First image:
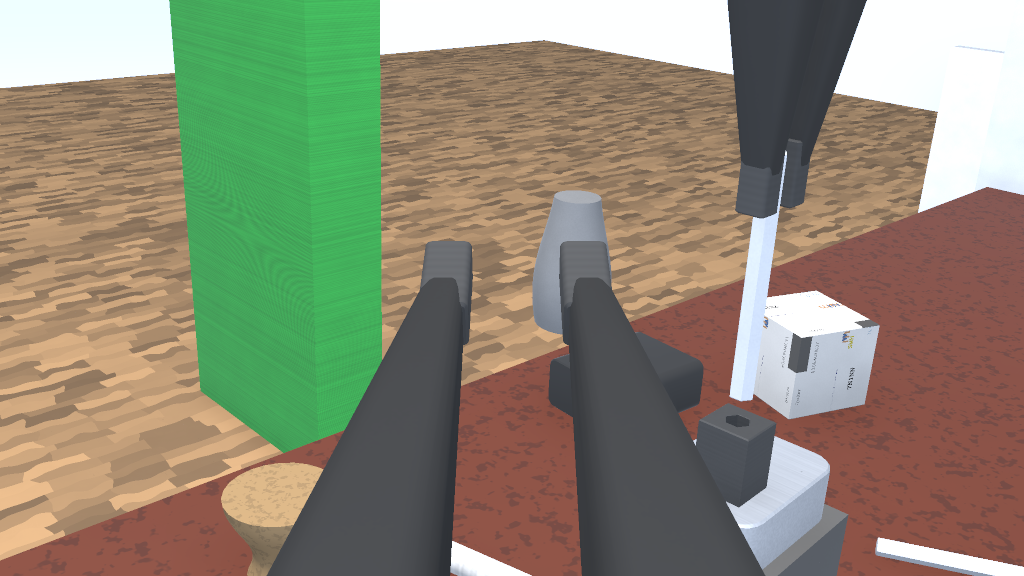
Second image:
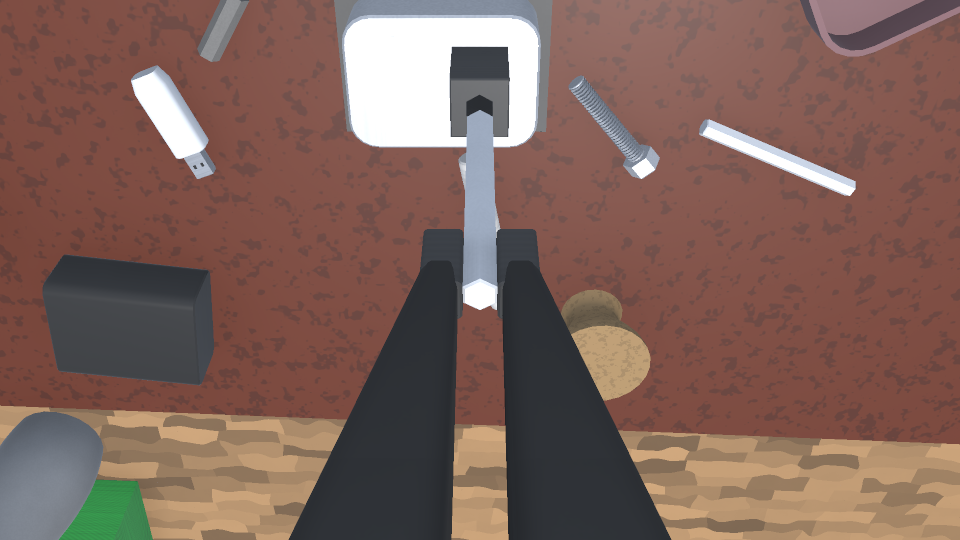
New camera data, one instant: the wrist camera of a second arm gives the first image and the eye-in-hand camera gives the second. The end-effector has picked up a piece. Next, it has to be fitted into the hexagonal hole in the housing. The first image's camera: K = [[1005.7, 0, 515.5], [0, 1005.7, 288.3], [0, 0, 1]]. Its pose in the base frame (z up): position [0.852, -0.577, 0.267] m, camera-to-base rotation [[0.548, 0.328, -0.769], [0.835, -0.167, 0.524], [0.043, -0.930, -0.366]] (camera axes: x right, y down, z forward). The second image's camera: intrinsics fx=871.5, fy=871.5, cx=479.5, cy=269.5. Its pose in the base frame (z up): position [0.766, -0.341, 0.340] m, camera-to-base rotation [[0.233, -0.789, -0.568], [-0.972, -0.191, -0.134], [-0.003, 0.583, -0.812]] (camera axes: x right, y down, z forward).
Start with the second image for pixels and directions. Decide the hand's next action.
It's lined up and straight, so slide it straight in.
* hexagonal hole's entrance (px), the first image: [737, 420]
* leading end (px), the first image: [741, 396]
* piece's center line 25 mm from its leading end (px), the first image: [751, 321]
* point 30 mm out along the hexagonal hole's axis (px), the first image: [750, 331]
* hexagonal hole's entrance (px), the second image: [479, 108]
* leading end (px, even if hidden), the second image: [480, 122]
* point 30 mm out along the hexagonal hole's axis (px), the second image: [479, 161]
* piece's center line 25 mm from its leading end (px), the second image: [480, 168]
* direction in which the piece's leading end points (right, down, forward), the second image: [0.00, -0.59, 0.81]
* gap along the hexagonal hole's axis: 8 mm
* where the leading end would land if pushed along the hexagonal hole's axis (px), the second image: [480, 108]
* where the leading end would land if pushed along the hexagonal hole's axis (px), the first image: [737, 420]
